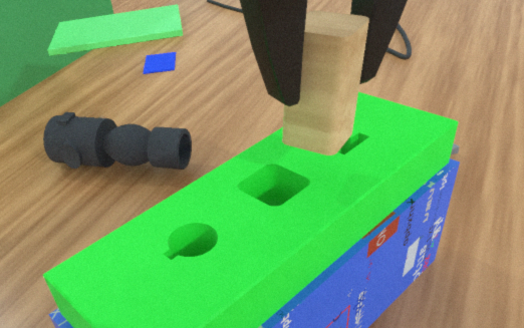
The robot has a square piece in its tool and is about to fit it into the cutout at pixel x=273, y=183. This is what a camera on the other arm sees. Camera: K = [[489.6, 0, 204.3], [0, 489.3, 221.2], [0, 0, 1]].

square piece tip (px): (317, 136)
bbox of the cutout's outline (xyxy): [233, 161, 314, 209]
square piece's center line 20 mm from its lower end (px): (324, 67)
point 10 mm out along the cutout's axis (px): (272, 155)
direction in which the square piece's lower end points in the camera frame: [0.06, 0.77, 0.64]
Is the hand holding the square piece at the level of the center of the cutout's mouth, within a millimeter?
no
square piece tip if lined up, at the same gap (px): (272, 145)
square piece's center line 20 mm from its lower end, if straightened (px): (319, 68)
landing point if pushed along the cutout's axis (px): (315, 175)
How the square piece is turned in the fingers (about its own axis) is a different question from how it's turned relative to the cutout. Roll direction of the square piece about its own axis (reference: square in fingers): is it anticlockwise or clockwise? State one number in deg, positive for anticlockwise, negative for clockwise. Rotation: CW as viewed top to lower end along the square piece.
29
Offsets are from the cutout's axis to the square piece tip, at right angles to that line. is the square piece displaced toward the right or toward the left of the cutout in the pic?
toward the right
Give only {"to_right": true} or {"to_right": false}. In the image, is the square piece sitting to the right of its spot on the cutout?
{"to_right": true}
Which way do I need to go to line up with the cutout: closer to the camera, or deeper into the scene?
Closer to the camera.
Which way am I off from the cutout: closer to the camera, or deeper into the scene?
Deeper into the scene.
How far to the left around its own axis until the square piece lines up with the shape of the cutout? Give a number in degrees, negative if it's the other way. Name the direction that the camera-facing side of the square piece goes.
15
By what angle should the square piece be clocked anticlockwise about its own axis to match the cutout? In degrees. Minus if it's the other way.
-15
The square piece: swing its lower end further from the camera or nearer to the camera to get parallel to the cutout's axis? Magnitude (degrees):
1° further
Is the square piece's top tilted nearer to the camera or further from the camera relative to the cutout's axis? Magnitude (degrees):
1° further
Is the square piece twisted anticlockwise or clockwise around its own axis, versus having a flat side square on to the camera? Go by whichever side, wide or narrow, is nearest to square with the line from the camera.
clockwise
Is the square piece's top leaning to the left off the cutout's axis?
no
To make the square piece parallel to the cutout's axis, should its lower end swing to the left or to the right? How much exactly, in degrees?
3° right
